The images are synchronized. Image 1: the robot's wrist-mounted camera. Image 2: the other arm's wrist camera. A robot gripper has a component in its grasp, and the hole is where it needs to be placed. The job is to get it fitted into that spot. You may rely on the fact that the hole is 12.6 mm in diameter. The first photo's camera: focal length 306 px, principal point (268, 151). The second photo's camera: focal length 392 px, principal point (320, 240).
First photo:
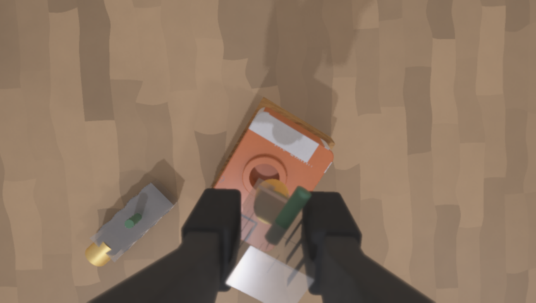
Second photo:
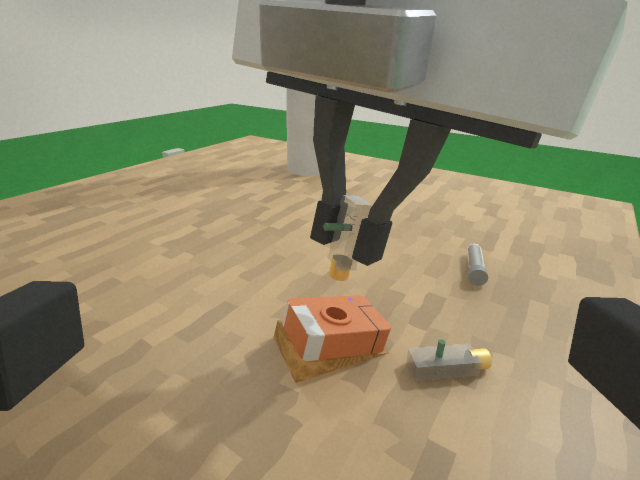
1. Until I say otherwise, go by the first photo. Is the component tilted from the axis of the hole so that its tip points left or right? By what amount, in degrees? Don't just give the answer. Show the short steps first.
Tip at (272, 194)
30 mm back along its center line: (271, 242)
If it were straight, that would be at (269, 243)
The difference has a component of 1.8 px right
At about 4.23 px/mm, that's 1.8 / 4.23 = 0.4 mm
Its tail end leans asin(0.4 / 30) = 1° that way, so its tip points left
Answer: 1° left
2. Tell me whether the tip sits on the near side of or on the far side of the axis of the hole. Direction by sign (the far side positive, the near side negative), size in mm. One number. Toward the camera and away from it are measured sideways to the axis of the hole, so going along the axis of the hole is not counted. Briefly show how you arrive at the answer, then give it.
The first photo: tip at (272, 194), hole at (264, 178)
The second photo: tip at (338, 276), hole at (336, 313)
Let g be the gap along the axis, d the offset away from the first photo's camera, and s the offset to the right in the first photo
s ≈ 3.5 mm
In the first photo it looks 4.8 mm out along the axis: 0.34 g + 0.94 d - 0.04 s = 4.8
In the second photo it looks 19.4 mm out along the axis: 0.86 g + 0.45 d + 0.26 s = 19.4
Solving: g = 23.1 mm, d = -3.1 mm
Answer: -3.1
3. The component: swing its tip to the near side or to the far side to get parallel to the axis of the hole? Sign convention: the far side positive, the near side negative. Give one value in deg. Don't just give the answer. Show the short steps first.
If it were straight, the component would be seen about 23° from end-on
It's seen about 22° from end-on
Its tail end leans 23 - 22 = 1° to the near side, so its tip points to the far side
Answer: -1
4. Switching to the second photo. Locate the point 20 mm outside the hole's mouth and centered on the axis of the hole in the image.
(345, 282)
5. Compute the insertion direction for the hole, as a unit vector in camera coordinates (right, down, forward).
[-0.22, 0.90, 0.37]
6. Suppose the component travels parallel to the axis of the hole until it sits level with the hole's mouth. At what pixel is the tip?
(328, 311)
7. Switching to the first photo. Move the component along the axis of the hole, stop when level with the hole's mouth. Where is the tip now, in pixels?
(273, 171)
